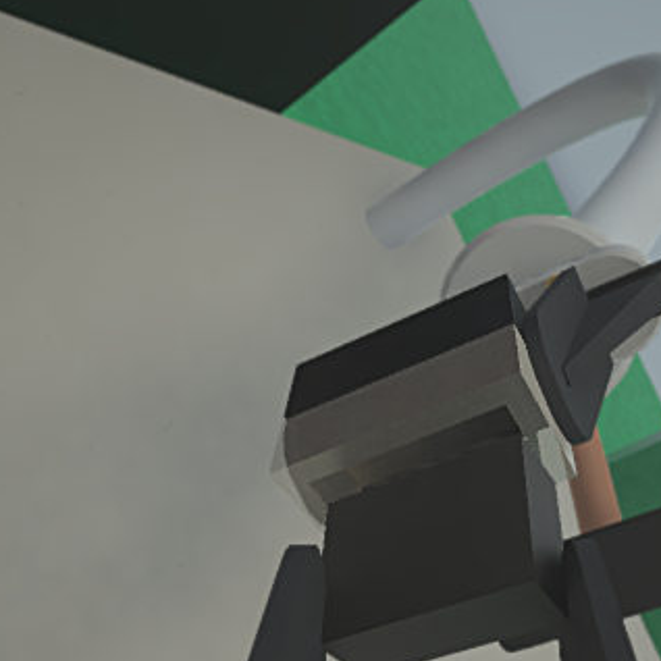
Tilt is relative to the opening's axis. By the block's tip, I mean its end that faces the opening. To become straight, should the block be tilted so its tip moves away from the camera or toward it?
It should be tilted so its tip moves away from the camera.
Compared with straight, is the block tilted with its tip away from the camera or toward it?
It's tilted with its tip toward the camera.
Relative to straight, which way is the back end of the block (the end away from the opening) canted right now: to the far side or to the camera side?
Far side
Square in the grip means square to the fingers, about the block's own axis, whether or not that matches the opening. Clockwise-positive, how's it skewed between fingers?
-29°
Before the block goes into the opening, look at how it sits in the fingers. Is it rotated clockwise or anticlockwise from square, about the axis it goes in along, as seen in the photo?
It's rotated anticlockwise from square.
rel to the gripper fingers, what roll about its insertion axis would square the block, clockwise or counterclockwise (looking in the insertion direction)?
clockwise
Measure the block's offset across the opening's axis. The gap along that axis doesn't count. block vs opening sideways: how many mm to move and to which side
2.2 mm, left
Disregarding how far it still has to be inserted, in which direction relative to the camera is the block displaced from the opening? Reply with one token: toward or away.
toward
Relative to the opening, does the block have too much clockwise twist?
No.
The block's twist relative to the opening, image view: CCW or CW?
CCW
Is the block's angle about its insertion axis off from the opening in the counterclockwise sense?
Yes.
